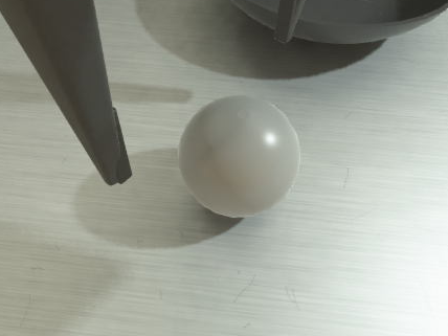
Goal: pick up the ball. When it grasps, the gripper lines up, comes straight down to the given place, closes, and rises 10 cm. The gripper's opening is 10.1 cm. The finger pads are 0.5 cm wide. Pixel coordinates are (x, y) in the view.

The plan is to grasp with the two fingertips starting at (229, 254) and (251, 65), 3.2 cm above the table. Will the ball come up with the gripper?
Yes.
